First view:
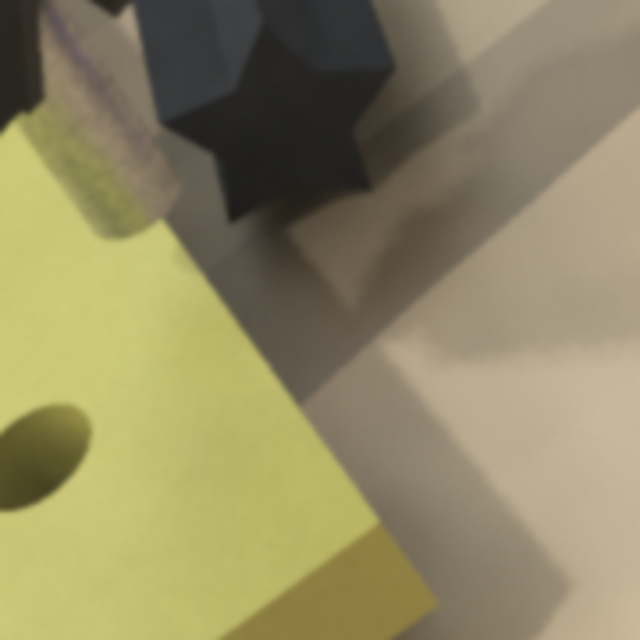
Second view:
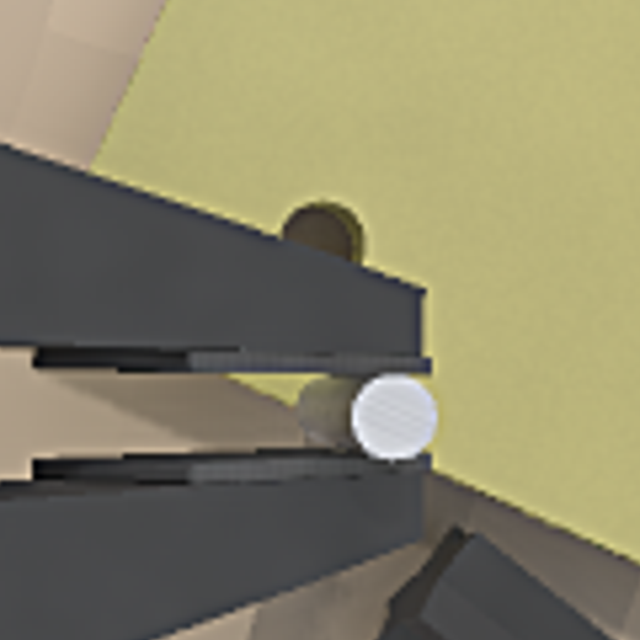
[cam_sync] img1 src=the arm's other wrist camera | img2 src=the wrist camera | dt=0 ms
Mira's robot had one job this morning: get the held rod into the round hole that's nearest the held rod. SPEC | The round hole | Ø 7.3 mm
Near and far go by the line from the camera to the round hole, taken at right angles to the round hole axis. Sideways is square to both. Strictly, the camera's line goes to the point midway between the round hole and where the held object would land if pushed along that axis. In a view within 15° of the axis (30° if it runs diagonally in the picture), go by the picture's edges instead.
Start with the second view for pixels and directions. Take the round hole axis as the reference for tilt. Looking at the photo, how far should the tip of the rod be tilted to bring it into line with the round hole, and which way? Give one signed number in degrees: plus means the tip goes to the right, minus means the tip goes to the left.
-2.1°
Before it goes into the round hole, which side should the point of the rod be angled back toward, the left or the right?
It should be angled back toward the left.
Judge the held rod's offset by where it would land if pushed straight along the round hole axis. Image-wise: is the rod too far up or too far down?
Too far down
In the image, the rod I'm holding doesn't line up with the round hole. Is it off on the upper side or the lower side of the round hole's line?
lower
